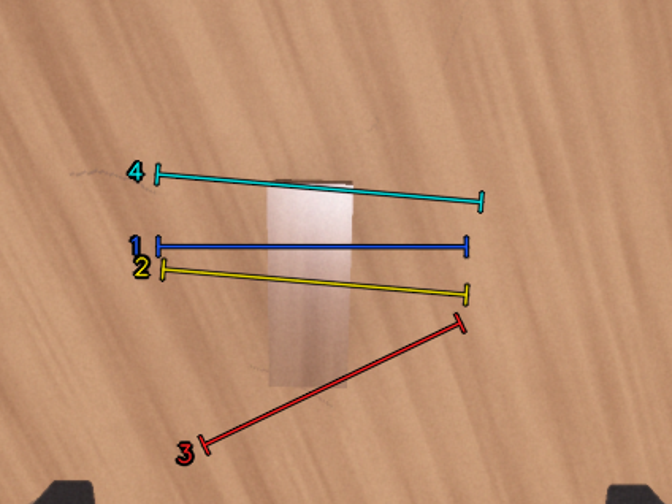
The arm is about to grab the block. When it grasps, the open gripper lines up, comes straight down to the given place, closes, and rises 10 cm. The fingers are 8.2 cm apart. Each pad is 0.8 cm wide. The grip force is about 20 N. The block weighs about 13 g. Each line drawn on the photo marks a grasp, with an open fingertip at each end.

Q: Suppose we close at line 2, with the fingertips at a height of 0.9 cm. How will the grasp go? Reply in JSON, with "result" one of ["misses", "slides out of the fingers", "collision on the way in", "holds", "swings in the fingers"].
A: {"result": "holds"}
